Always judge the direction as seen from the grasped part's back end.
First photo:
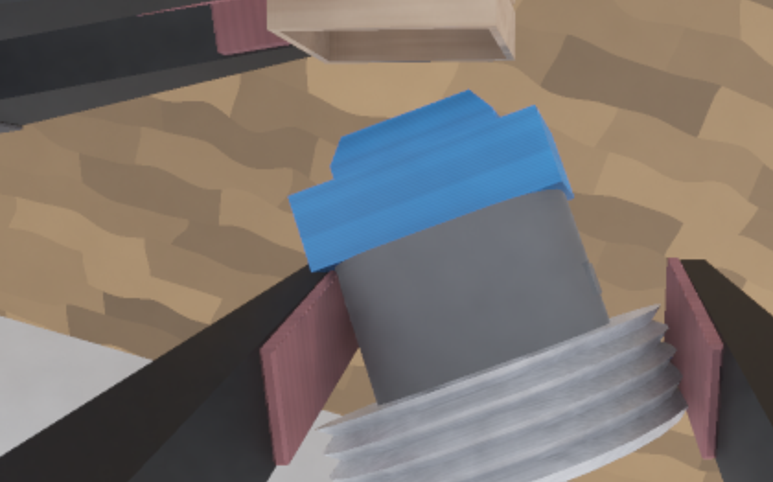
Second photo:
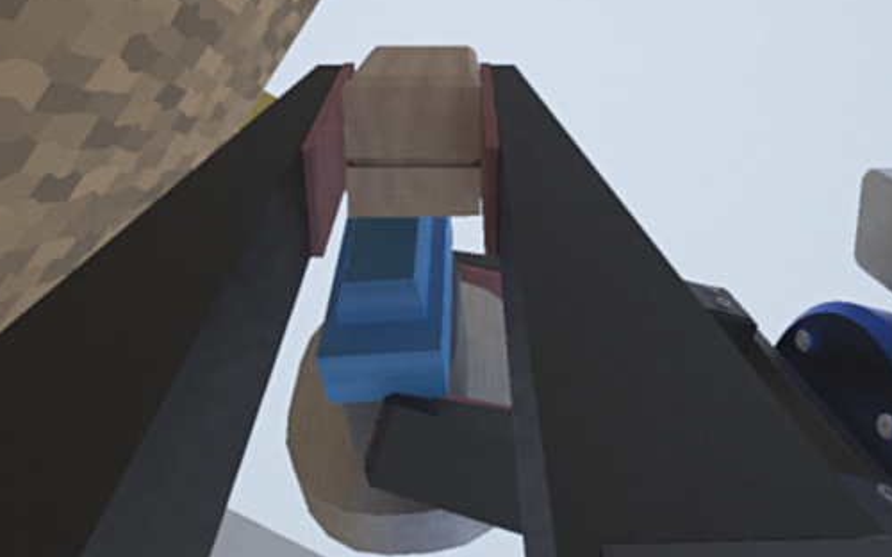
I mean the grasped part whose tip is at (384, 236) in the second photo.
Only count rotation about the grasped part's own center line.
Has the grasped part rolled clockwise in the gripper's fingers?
No

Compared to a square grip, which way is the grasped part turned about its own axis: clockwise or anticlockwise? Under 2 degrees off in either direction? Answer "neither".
Anticlockwise
